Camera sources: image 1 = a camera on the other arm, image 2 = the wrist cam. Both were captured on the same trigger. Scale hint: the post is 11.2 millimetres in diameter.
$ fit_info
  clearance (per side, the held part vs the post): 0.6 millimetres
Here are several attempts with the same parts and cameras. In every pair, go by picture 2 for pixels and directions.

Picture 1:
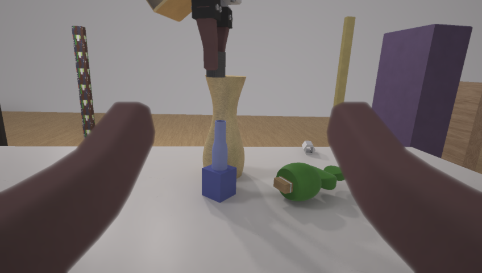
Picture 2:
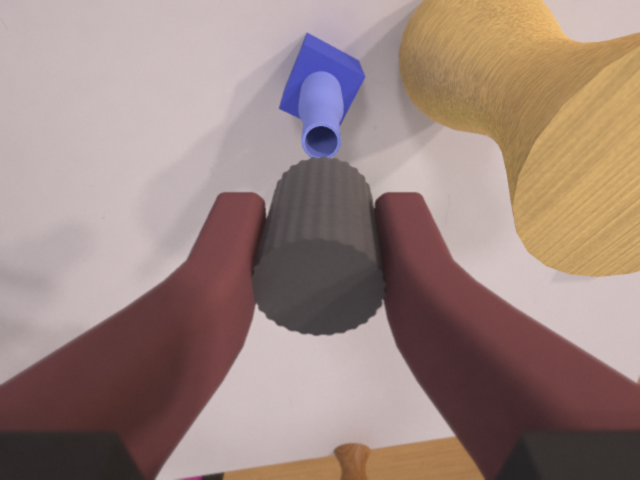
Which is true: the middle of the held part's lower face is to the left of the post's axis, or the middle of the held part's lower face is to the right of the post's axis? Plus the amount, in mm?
0 mm
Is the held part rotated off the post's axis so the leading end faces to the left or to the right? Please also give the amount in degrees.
2° right
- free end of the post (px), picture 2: [321, 142]

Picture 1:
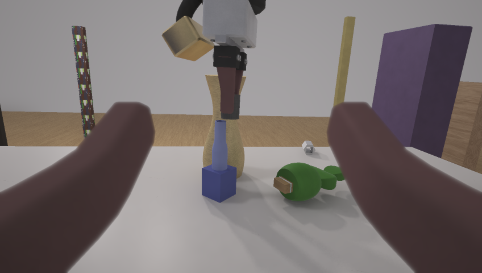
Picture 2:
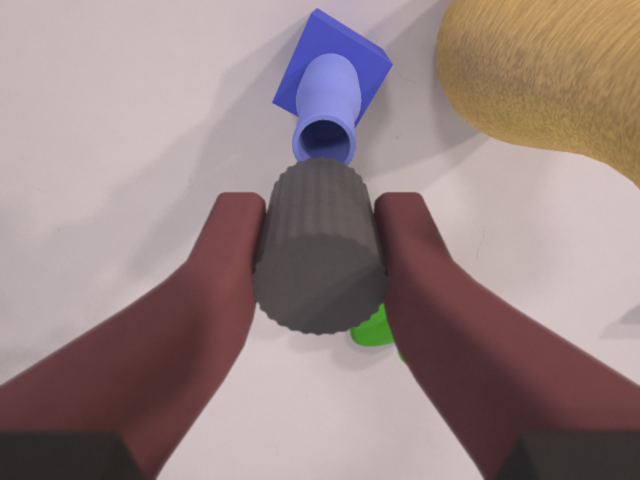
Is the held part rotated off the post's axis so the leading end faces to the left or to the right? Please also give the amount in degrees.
3° left
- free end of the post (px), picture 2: [323, 146]

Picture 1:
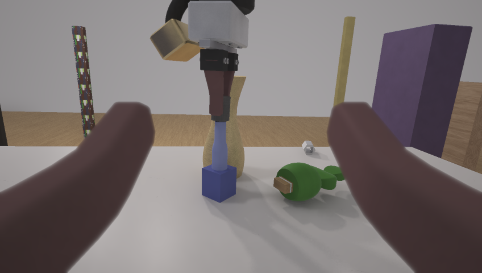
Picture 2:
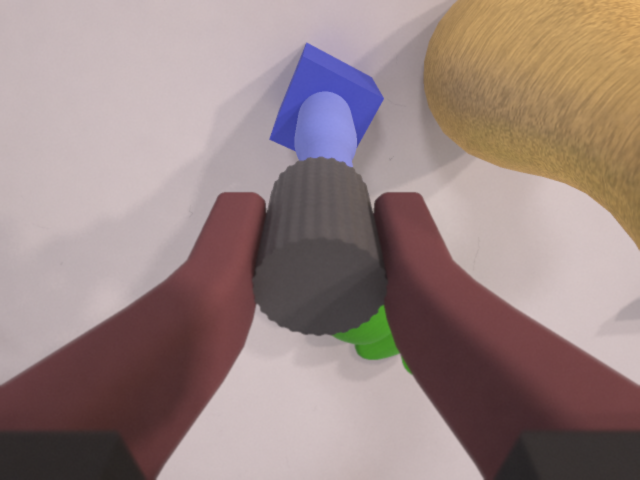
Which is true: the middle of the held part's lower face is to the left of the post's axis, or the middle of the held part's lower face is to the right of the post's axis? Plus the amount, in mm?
1 mm left
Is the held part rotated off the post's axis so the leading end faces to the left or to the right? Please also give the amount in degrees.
0°
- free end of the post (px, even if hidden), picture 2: [327, 199]
